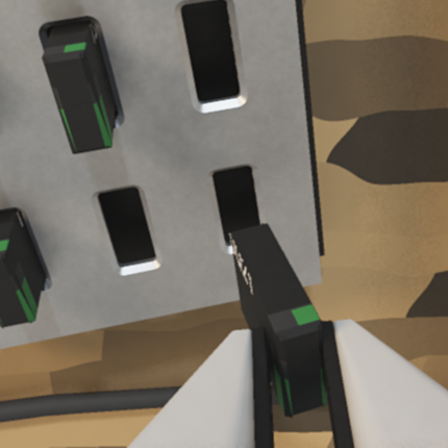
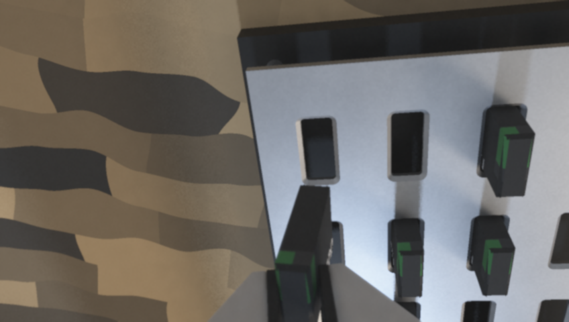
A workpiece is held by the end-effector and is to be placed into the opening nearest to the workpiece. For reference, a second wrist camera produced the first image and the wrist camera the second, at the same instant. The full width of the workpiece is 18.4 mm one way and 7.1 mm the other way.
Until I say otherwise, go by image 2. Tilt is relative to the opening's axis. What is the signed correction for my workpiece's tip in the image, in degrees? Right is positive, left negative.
-8°

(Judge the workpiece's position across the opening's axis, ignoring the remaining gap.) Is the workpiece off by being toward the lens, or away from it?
Away from the lens, 3.4 mm.

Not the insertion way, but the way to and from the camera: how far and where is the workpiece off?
3.4 mm too far from the camera
